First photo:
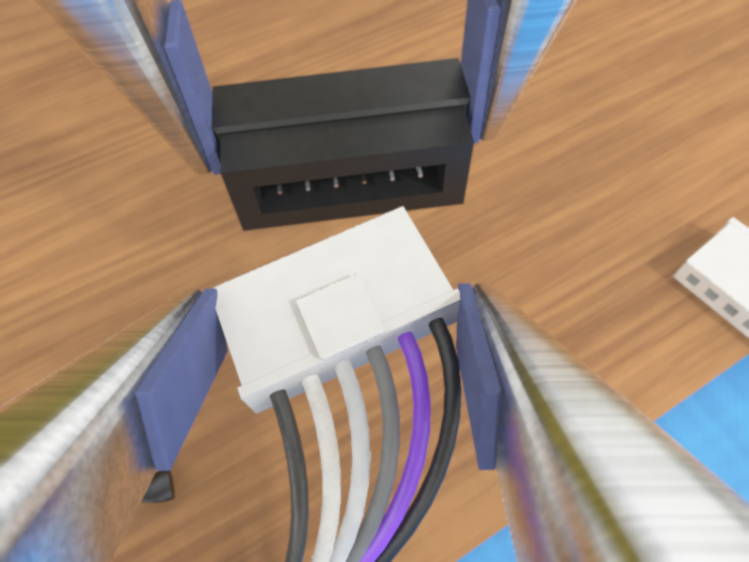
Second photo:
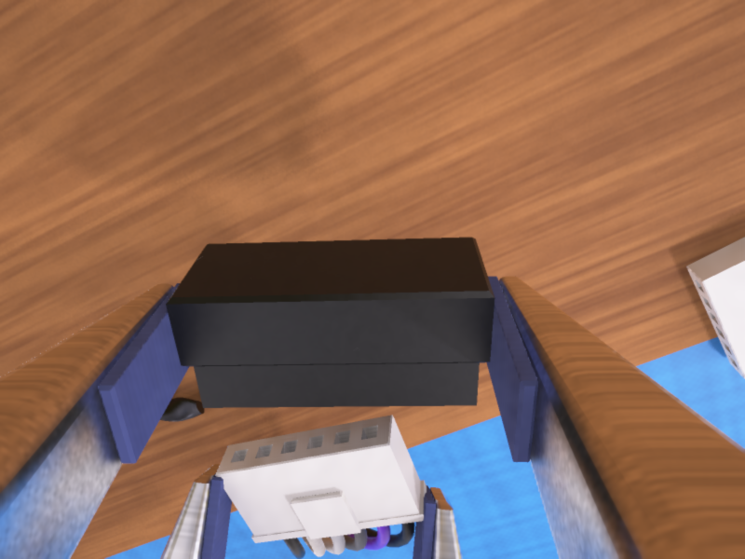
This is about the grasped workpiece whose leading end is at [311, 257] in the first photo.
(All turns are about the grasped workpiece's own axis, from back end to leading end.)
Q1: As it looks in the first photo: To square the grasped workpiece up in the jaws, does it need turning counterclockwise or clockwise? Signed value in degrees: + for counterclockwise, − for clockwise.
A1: -3.1

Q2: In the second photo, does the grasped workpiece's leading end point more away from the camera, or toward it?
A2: toward

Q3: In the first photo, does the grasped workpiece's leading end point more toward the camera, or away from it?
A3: away

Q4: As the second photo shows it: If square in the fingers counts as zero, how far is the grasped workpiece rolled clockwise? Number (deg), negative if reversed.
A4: 3.1
